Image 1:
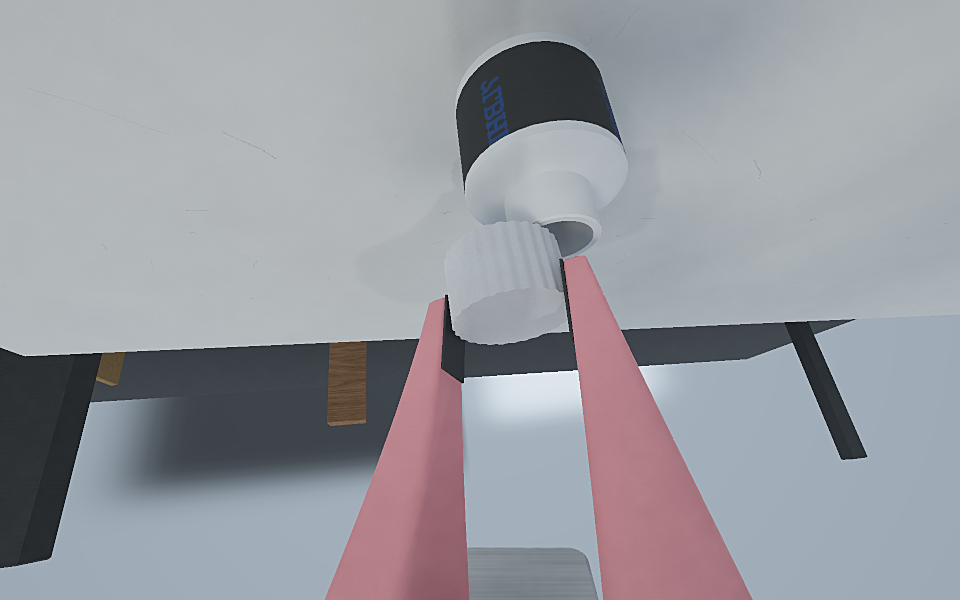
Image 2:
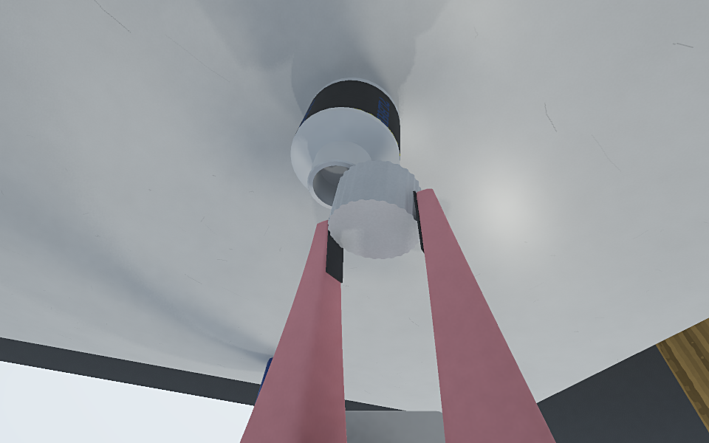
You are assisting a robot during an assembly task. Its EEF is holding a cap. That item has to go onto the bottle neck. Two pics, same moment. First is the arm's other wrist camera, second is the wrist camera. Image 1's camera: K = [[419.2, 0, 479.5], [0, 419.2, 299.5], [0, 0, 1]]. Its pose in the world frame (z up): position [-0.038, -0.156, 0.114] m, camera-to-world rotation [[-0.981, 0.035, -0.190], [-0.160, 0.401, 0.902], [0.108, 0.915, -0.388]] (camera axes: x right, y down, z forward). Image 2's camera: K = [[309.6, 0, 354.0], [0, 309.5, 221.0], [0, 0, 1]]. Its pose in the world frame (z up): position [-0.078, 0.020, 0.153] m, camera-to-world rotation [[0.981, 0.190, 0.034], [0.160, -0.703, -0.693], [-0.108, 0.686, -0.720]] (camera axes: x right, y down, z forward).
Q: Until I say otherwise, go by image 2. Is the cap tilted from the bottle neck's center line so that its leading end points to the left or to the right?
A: right

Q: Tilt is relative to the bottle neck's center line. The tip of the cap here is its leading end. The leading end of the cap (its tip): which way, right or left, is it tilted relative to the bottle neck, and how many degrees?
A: Right, 2°

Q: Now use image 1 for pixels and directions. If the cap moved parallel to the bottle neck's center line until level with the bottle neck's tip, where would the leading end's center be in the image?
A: (499, 248)

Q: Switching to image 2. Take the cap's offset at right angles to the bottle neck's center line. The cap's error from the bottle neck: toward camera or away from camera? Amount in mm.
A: Toward camera, 3 mm.

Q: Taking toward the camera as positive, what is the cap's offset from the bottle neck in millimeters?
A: 3 mm

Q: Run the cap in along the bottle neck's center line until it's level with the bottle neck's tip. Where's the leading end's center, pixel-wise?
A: (379, 188)

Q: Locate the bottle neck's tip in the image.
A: (338, 187)

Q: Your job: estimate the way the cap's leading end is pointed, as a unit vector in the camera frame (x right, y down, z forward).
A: [0.15, -0.75, 0.65]

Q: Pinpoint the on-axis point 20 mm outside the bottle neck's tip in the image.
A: (330, 222)

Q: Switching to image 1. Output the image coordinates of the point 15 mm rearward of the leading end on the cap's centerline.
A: (510, 303)

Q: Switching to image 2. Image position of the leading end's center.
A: (378, 193)

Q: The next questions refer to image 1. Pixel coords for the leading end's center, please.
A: (500, 257)

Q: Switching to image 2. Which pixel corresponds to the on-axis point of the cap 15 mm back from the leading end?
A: (374, 222)

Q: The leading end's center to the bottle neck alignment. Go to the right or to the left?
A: left

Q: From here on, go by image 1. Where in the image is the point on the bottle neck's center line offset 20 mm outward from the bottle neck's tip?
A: (569, 306)

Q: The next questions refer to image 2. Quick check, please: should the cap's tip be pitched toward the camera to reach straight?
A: No

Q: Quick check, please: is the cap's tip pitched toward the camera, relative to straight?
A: Yes

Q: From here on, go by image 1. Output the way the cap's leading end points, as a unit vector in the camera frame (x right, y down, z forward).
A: [-0.15, -0.87, 0.47]

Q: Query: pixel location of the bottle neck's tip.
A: (555, 242)
